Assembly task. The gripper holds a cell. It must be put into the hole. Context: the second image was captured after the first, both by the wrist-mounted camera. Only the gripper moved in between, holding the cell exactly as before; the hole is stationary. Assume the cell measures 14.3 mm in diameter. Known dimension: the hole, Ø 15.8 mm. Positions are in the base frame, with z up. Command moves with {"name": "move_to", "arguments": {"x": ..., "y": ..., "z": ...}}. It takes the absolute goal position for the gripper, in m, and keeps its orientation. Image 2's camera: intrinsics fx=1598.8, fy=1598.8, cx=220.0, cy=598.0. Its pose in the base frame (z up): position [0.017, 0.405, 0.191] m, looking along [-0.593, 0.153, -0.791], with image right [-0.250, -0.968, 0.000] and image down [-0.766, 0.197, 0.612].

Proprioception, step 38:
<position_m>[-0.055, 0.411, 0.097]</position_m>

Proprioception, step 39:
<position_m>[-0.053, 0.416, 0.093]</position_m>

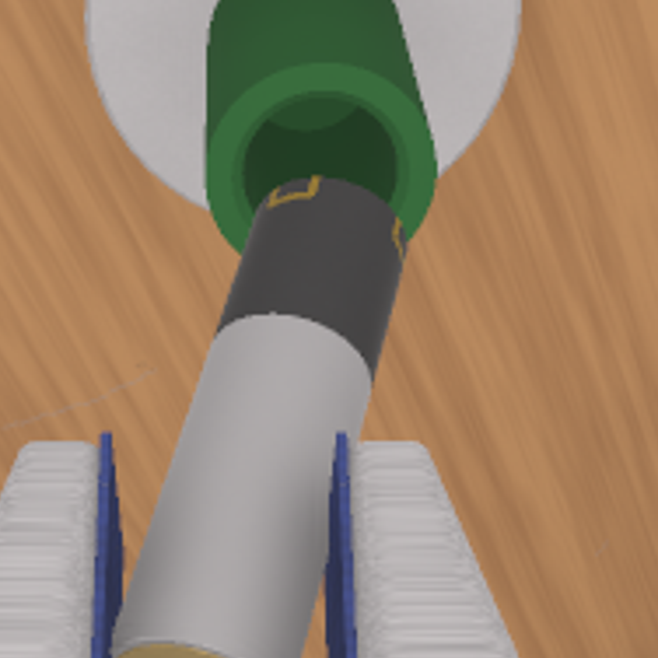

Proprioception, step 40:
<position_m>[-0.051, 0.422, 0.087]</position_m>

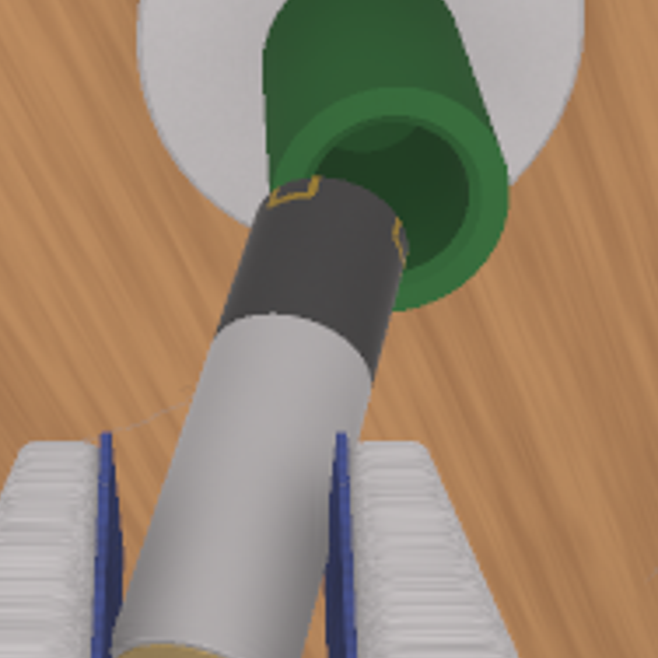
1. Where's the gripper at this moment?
[-0.051, 0.422, 0.087]
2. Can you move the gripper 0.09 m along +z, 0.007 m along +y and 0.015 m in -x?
{"name": "move_to", "arguments": {"x": -0.066, "y": 0.429, "z": 0.177}}
